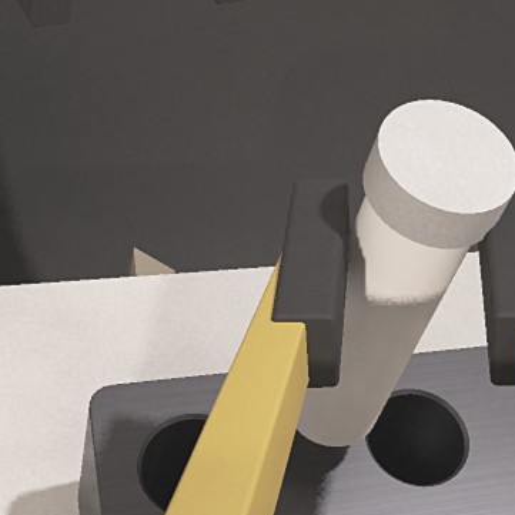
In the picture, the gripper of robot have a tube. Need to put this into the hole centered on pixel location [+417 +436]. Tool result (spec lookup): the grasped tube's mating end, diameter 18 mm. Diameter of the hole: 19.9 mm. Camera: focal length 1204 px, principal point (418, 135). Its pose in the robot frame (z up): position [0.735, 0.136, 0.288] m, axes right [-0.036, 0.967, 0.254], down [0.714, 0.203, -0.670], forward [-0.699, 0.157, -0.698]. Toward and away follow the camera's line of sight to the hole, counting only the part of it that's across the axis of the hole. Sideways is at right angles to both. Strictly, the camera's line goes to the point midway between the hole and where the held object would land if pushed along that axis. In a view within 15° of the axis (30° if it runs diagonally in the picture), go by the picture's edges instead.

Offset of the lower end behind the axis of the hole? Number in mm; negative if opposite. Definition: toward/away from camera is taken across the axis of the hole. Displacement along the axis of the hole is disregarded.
-8

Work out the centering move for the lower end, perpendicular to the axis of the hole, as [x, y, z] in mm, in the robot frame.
[-2.2, 19.4, 0.0]

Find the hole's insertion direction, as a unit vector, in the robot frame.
[0.00, 0.00, -1.00]

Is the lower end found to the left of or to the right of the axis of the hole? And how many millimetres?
left, 18 mm

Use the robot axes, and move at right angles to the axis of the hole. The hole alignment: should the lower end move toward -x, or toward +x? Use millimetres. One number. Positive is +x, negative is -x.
-2

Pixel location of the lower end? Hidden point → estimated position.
(329, 405)

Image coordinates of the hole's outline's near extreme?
(400, 477)

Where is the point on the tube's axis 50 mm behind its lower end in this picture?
(405, 247)

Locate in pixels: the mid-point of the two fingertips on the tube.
(413, 210)

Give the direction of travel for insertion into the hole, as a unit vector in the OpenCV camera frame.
[-0.25, 0.67, 0.70]

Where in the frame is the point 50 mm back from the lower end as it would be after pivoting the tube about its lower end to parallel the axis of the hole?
(393, 243)

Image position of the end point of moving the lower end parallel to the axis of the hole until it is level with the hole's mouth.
(320, 430)
